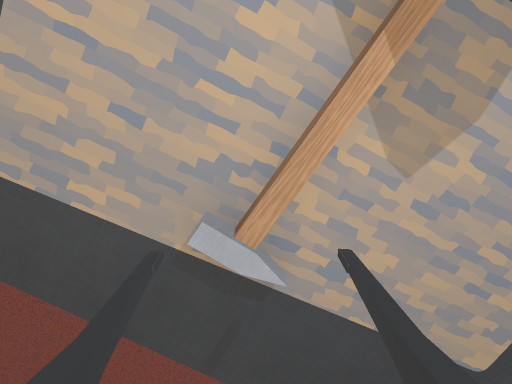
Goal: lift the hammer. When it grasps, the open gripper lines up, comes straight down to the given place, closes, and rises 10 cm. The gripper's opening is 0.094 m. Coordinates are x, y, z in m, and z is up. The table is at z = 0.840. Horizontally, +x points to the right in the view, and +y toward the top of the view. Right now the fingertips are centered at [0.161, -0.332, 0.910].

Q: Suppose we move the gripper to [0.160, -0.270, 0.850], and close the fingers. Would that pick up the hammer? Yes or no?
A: No

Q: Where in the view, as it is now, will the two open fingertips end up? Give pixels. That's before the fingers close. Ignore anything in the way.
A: [179, 126] and [318, 126]

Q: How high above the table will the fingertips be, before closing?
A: 0.010 m
